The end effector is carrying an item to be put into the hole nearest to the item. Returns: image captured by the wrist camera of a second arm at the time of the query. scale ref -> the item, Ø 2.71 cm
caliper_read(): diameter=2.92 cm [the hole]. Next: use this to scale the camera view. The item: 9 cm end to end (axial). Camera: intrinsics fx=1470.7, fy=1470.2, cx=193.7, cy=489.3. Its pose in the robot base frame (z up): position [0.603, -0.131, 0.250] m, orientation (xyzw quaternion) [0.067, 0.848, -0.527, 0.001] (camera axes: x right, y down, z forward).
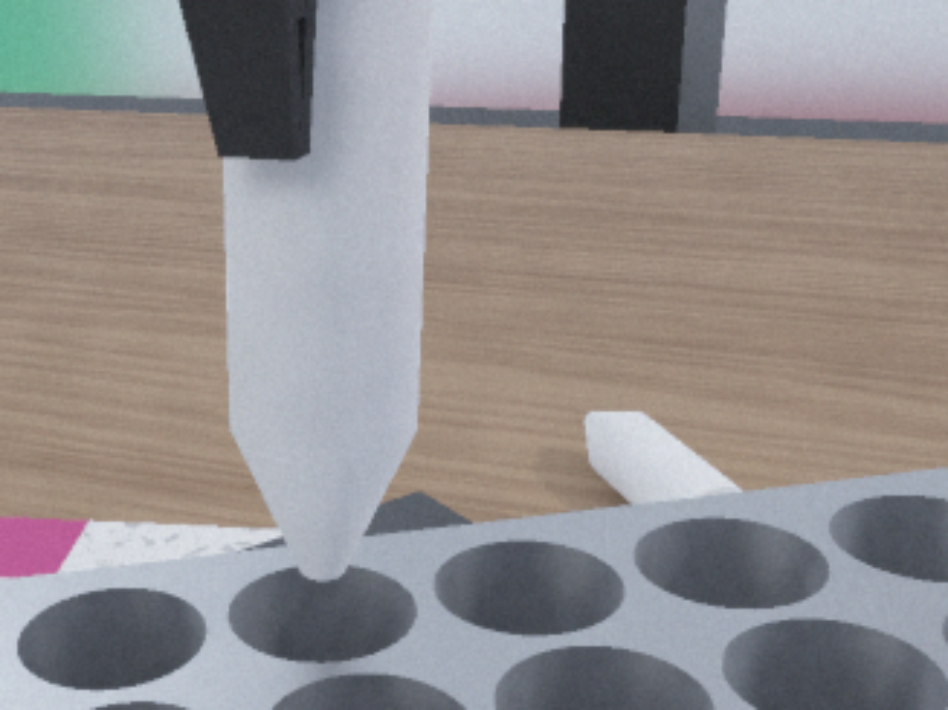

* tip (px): (322, 569)
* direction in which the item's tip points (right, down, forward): [0.03, 0.89, 0.45]

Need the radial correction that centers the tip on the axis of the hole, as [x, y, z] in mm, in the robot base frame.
[0.3, -0.3, 0.0]

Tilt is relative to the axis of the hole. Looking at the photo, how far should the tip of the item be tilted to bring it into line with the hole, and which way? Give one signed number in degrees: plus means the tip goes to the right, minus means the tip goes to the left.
2.2°

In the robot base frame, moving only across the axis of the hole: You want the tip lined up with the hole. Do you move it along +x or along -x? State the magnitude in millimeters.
0 mm
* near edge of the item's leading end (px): (322, 580)
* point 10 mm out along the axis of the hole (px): (319, 554)
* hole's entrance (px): (321, 610)
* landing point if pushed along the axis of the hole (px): (323, 611)
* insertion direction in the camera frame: [0.07, 0.89, 0.45]

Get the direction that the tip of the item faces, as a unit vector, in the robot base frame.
[0.04, -0.01, -1.00]
